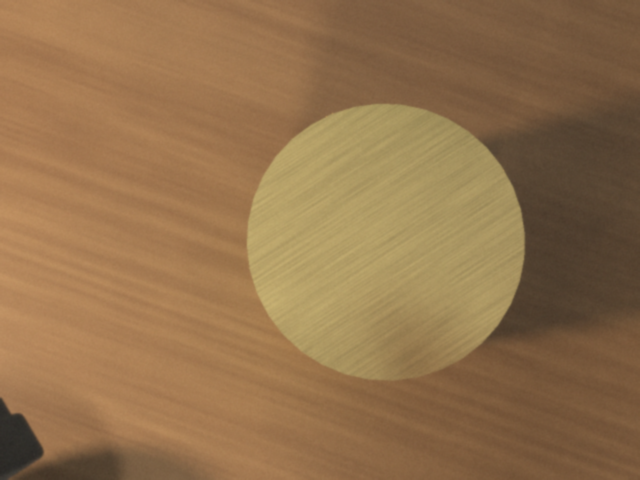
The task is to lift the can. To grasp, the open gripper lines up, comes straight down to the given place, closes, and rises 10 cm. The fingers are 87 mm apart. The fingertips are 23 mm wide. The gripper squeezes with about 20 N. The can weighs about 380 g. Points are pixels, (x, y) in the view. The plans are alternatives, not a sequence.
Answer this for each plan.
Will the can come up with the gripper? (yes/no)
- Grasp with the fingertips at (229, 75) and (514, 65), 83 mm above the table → no
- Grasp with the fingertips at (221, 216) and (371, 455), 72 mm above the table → no
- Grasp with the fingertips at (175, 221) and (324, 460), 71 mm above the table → no
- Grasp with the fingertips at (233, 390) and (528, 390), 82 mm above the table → no
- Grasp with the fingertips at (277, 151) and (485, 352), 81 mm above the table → yes
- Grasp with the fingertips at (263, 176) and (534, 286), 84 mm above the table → yes
